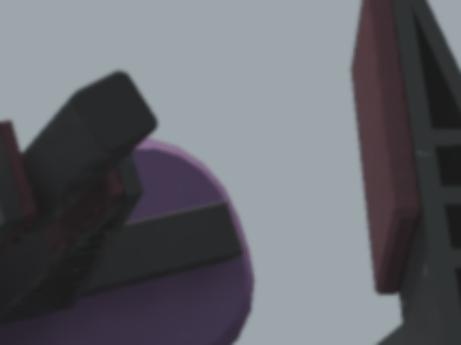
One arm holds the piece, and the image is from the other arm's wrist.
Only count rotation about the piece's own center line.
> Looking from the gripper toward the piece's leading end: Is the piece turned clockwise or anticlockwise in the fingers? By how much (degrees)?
clockwise, 17°

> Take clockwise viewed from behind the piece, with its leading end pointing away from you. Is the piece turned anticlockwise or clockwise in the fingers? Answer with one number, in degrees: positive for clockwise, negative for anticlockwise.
+17

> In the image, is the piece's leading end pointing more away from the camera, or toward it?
toward
